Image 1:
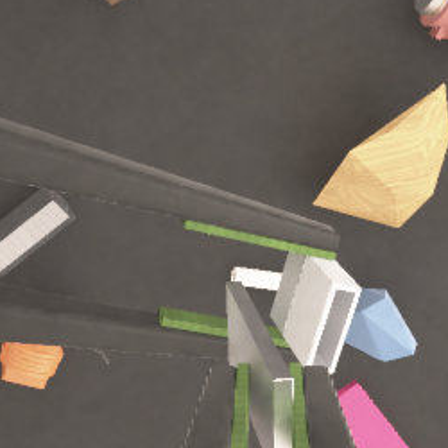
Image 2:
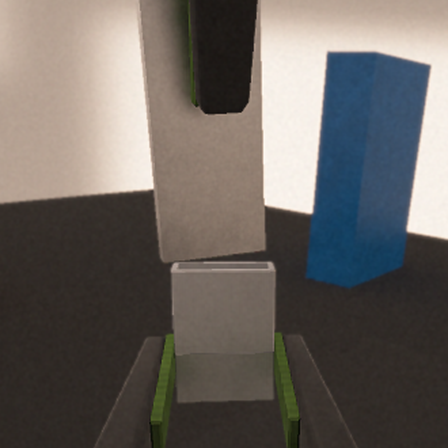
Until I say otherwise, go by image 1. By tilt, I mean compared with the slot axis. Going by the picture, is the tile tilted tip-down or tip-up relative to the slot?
tip-down

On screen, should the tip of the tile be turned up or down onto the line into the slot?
up

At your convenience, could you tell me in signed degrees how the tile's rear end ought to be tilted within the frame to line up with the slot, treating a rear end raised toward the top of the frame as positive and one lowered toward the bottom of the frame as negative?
-3°

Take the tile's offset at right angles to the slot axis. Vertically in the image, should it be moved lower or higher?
Lower

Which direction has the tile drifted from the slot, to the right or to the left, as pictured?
It has drifted to the left.

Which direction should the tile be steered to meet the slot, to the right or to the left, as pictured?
It should be steered to the right.

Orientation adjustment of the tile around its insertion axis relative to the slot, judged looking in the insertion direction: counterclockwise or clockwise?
clockwise

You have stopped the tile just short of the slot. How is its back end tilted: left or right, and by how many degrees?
Left, 3°

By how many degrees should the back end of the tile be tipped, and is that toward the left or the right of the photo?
3°, toward the right.

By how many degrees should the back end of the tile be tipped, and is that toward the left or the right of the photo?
3°, toward the right.
